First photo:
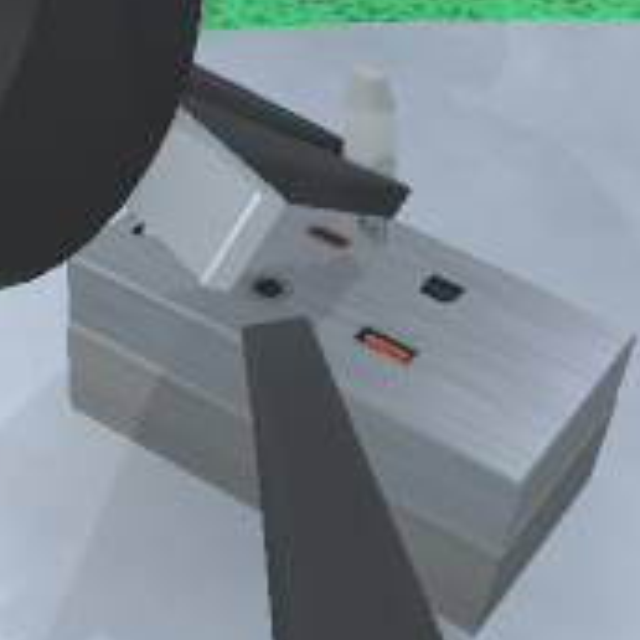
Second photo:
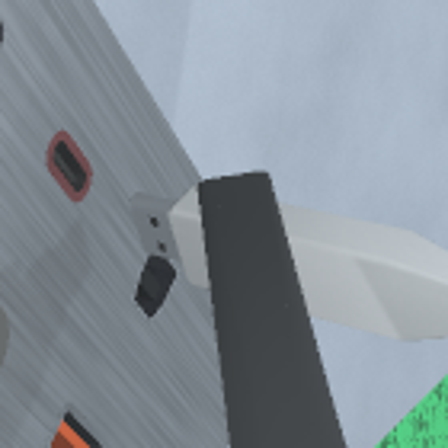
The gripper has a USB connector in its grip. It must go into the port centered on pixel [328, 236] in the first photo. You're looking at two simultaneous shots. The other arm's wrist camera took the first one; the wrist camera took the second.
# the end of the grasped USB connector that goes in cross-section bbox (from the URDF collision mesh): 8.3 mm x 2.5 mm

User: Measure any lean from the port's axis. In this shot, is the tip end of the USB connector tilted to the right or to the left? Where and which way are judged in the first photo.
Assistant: It's tilted to the right.

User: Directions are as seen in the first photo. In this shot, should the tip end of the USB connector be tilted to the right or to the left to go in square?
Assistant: It should be tilted to the left.

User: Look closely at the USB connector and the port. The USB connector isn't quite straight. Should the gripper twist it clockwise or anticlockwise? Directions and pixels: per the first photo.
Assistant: anticlockwise

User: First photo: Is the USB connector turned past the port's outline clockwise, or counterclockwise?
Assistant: clockwise

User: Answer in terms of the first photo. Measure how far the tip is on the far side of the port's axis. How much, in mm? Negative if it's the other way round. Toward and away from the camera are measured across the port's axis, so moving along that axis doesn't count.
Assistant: -5

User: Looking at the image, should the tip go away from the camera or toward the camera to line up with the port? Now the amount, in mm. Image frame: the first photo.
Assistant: Away, 5 mm

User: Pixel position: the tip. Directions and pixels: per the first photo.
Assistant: (372, 236)

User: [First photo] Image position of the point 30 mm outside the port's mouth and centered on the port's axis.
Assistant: (341, 120)

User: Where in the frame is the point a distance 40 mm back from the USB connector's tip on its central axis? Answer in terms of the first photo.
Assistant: (368, 71)

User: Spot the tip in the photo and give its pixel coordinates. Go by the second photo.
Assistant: (141, 222)

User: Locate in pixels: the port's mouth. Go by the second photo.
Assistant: (69, 166)

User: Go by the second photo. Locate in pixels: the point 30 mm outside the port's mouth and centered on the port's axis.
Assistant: (316, 219)

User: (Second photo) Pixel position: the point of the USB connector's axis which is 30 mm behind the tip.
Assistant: (371, 277)

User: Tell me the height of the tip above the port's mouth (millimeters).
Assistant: 5 mm

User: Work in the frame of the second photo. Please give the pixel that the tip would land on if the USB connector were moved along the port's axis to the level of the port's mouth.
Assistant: (103, 213)

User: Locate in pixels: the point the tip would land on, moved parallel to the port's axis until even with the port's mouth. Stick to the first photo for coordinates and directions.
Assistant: (369, 255)

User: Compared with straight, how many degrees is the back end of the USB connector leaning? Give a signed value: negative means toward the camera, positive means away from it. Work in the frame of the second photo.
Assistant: -7°
